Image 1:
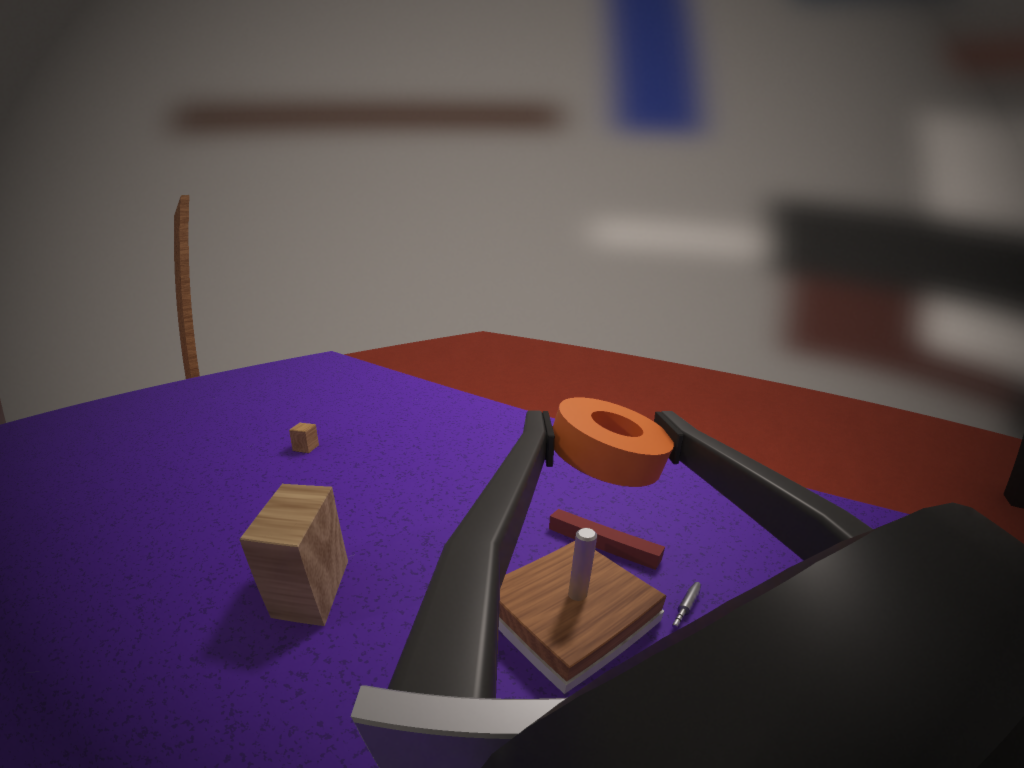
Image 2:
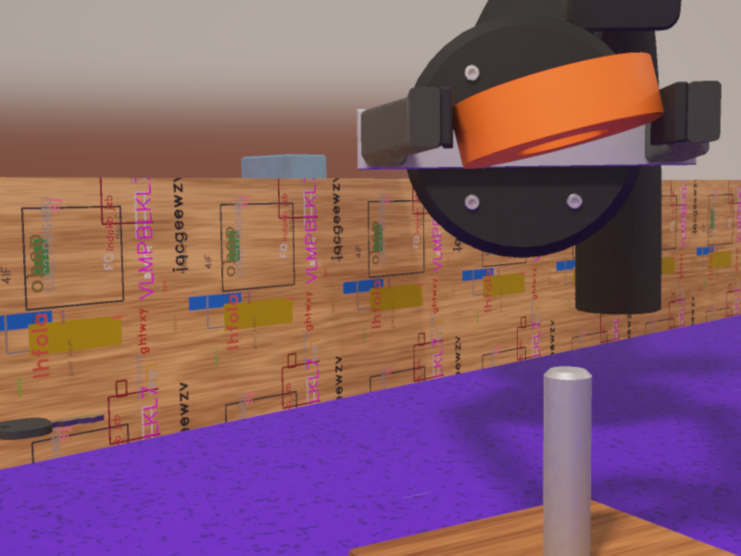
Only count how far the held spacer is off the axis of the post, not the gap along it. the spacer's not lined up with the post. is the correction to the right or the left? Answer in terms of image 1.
to the left

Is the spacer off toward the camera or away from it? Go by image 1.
toward

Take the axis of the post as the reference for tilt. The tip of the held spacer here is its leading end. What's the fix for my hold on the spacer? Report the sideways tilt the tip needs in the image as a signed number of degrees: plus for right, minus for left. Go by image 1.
14°

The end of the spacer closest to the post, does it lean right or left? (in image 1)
It leans left.

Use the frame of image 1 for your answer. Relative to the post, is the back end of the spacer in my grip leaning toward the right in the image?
Yes
